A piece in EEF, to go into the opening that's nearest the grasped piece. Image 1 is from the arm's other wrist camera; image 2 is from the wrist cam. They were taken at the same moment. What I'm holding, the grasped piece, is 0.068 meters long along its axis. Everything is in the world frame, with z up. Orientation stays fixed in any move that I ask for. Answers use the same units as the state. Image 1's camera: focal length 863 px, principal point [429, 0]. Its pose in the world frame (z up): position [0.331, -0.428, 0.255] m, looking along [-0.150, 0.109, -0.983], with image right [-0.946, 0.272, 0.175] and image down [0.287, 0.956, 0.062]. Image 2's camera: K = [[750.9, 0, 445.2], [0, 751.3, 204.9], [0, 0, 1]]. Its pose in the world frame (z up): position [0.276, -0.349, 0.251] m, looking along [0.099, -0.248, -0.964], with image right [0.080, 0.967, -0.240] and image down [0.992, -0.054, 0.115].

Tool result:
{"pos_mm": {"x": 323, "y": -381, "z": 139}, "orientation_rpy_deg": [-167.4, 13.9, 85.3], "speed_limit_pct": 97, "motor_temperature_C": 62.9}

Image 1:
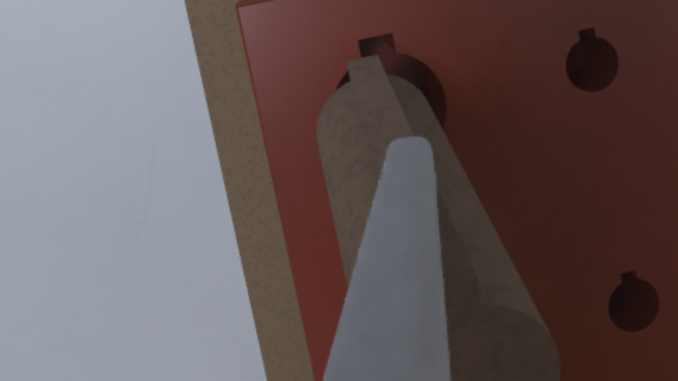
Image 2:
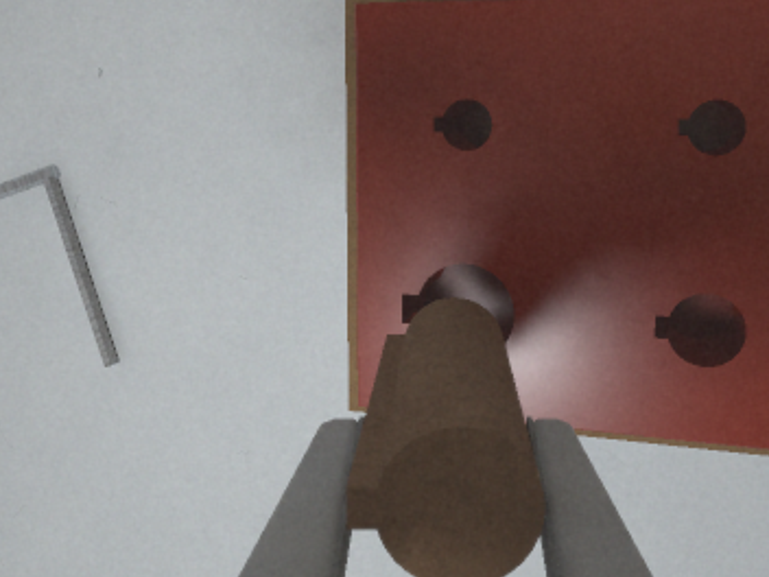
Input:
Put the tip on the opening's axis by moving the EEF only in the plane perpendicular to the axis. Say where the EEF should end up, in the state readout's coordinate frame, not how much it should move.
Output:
{"x": 319, "y": -381, "z": 139}
